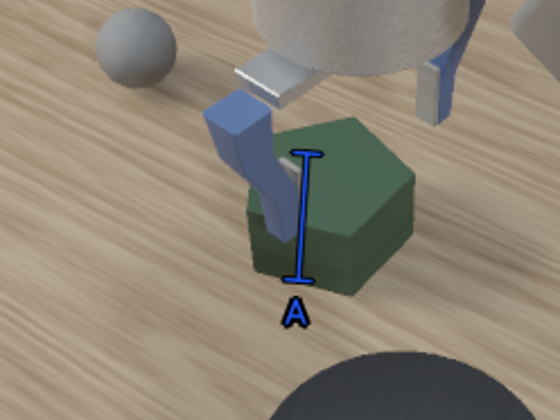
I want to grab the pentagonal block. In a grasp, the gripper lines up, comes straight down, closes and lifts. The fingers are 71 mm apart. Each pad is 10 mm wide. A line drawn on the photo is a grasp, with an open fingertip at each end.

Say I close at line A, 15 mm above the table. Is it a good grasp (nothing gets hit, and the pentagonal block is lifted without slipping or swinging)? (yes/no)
yes
